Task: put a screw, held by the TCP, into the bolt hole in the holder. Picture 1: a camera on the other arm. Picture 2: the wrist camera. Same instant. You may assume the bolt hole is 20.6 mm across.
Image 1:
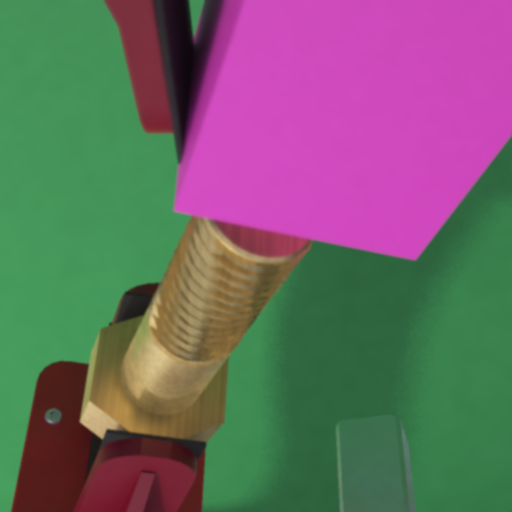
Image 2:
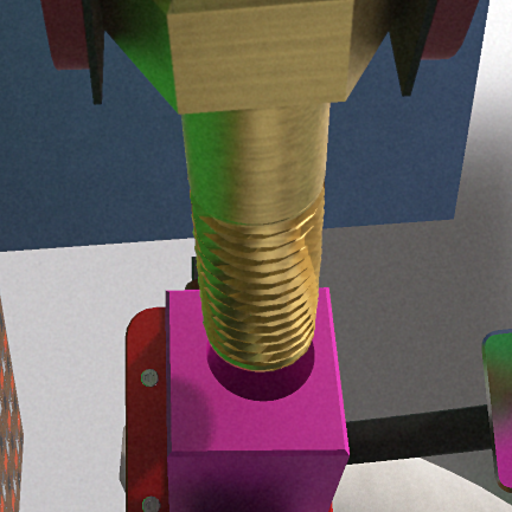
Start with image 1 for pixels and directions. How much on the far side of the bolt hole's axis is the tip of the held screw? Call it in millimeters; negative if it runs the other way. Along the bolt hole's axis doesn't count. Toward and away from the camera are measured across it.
+1.6
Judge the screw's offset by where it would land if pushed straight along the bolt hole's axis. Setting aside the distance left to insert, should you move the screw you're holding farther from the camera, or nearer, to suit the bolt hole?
Nearer
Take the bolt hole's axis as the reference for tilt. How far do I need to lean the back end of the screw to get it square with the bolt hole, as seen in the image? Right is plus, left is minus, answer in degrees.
4°
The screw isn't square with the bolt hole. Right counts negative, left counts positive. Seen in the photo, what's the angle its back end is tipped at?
4°
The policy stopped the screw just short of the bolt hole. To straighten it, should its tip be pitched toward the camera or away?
Its tip should be pitched away from the camera.
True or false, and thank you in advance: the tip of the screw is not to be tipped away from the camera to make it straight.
False
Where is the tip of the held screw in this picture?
(262, 209)
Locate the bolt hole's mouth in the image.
(277, 158)
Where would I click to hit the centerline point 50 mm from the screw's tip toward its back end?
(184, 338)
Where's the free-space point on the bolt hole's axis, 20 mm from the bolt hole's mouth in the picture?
(241, 237)
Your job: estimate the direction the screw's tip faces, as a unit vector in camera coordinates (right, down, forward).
[0.35, -0.48, -0.80]
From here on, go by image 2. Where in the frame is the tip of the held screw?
(259, 325)
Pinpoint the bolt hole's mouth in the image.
(260, 351)
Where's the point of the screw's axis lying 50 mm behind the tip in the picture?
(255, 132)
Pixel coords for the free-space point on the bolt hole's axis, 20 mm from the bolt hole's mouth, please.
(267, 297)
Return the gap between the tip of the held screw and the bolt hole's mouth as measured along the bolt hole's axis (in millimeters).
13.1 mm
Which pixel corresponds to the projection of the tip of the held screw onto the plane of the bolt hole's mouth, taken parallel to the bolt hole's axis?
(255, 359)
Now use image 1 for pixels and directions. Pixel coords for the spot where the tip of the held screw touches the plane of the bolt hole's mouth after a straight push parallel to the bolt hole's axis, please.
(287, 155)
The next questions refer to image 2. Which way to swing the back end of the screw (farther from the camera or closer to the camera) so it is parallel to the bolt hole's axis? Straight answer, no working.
closer
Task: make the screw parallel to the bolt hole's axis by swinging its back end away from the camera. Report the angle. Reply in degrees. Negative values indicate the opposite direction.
-2
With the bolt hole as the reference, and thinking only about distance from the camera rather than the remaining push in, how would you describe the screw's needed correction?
Further from the camera
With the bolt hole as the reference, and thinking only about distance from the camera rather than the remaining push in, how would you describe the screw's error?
Closer to the camera than the target
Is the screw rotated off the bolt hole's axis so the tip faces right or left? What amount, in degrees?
right, 5°
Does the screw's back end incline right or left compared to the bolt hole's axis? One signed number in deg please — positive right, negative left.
-5
